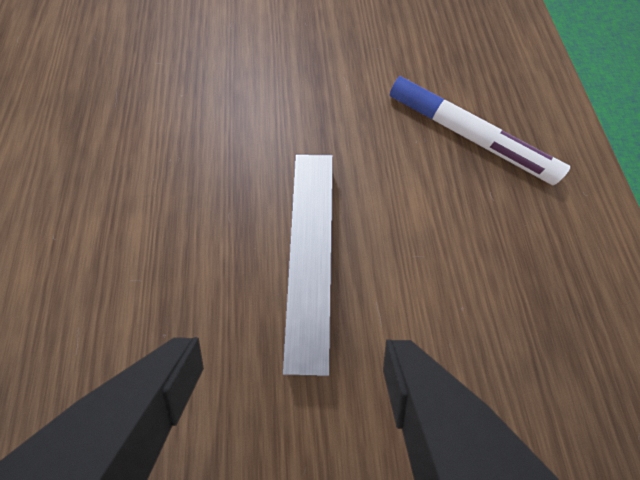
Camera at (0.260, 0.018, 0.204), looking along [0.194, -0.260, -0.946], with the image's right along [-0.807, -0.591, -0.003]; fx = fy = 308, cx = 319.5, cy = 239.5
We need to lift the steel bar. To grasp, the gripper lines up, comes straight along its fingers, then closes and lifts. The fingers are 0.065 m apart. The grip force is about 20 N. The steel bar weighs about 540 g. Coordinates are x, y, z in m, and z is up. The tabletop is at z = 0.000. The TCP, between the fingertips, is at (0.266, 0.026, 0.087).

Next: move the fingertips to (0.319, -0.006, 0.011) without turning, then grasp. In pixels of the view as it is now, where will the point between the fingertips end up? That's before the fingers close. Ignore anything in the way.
(270, 256)

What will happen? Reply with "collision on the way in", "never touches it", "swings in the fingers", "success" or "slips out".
collision on the way in
